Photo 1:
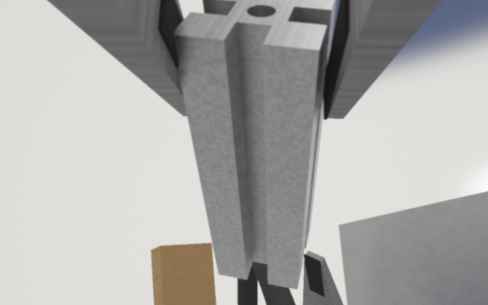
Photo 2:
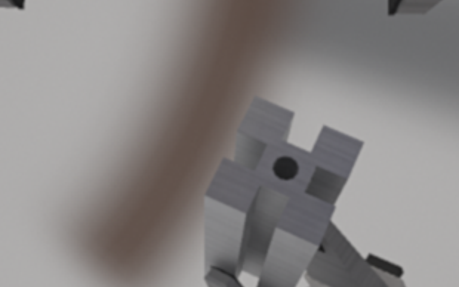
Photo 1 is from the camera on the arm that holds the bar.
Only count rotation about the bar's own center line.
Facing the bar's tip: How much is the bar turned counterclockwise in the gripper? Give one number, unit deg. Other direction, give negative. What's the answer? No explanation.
10

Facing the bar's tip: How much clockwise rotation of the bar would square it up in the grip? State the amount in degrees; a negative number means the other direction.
10
